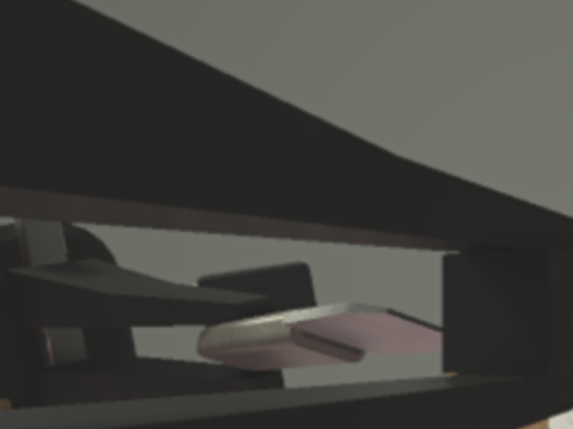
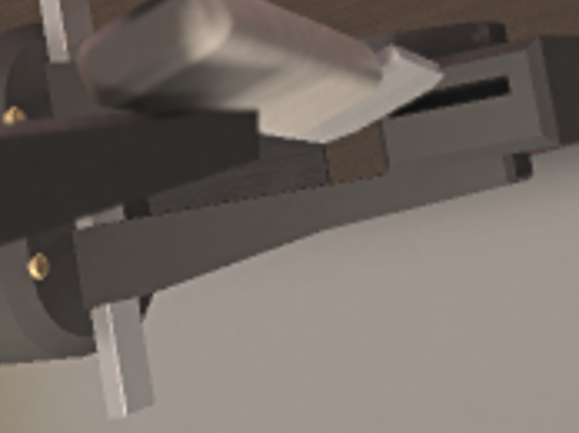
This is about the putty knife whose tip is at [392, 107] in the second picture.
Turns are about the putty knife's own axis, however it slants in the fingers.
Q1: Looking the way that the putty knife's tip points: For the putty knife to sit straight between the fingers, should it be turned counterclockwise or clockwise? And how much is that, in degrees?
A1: 29° clockwise
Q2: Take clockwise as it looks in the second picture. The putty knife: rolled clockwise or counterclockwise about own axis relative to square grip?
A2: Counterclockwise
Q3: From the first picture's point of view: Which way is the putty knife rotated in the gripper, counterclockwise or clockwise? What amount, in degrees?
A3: 29° clockwise
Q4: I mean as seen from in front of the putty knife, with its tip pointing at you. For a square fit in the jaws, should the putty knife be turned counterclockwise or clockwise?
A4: Counterclockwise
